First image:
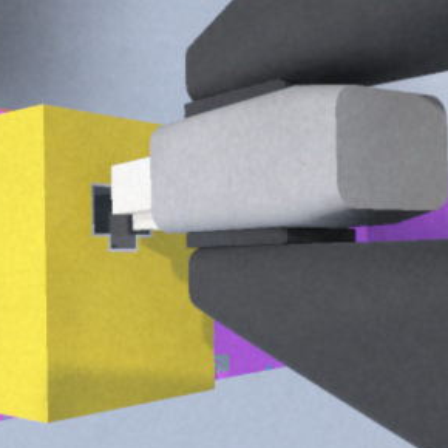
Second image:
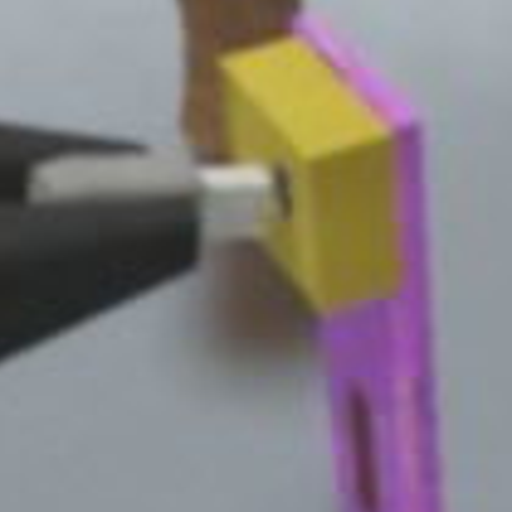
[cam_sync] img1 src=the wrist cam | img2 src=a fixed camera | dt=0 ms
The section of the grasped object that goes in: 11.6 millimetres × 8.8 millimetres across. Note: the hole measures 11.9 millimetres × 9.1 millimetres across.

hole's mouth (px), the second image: (284, 191)
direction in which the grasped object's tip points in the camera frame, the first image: [-0.50, 0.02, 0.87]

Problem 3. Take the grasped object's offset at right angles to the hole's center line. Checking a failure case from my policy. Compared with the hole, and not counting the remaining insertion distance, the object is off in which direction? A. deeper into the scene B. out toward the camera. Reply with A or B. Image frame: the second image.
B

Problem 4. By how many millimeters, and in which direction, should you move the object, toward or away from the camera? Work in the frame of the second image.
3 mm away from the camera
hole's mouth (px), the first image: (122, 211)
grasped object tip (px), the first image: (146, 191)

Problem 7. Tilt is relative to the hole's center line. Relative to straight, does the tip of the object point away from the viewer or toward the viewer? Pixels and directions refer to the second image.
away
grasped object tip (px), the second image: (260, 201)

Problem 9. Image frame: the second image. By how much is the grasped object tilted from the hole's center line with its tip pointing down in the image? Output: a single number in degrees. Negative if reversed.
13
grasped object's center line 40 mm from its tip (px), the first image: (353, 156)
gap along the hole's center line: 6 mm

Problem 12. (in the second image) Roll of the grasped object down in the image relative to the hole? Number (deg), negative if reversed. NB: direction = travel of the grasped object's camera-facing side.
0
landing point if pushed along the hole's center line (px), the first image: (117, 194)
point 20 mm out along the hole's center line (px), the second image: (189, 220)
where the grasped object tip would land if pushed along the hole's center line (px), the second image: (289, 192)
